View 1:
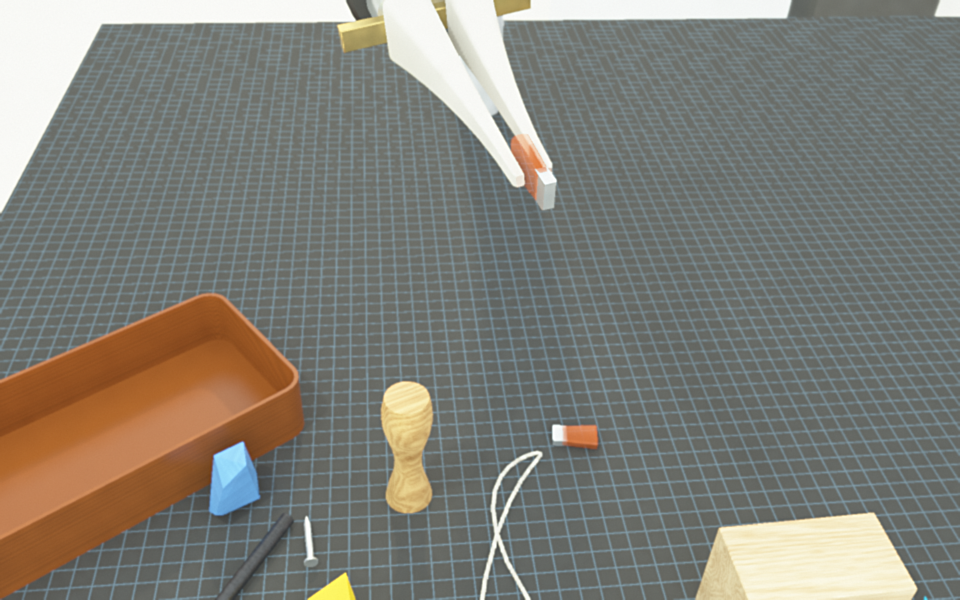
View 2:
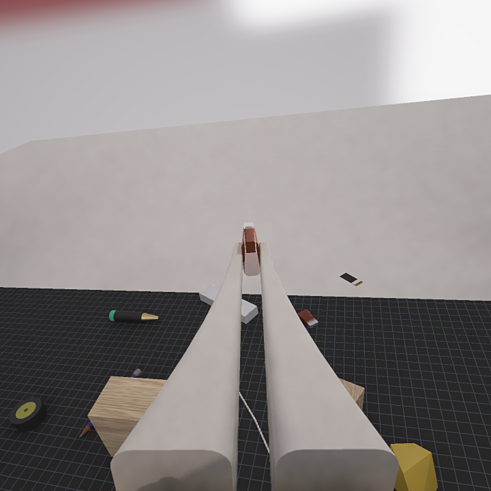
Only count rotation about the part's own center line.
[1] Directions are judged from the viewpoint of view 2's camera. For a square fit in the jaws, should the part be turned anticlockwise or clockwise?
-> Clockwise

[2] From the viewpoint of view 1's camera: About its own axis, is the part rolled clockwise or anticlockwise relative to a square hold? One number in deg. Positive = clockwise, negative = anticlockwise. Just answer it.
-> 4.0
